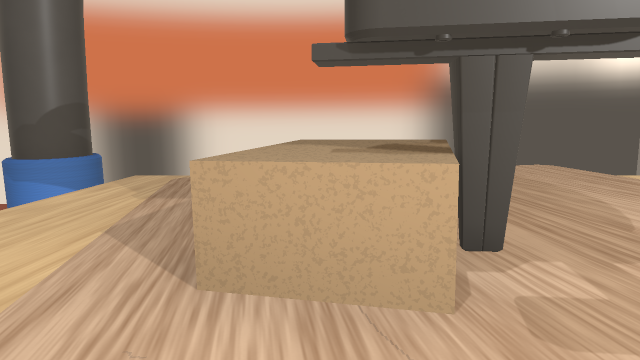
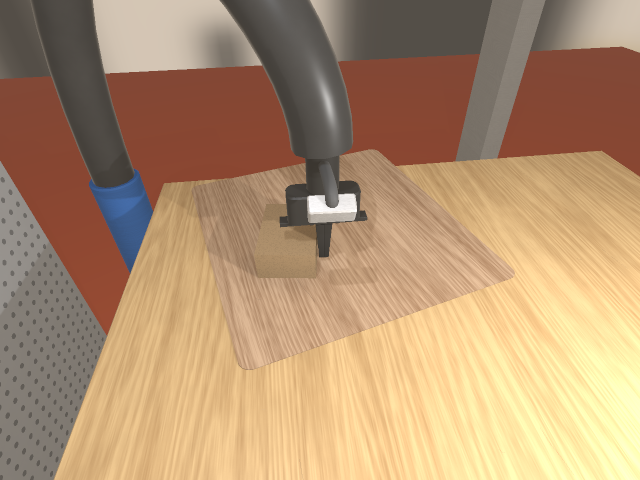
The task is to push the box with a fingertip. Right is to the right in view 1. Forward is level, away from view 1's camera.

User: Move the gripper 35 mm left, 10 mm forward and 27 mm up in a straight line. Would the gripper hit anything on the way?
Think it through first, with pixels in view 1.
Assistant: Path of the gripper's tip: (480, 249) to (380, 174)
Height above the table: 9 mm to 35 mm
After 1 mm, a finger hits the box at (451, 151).
Answer: Yes.
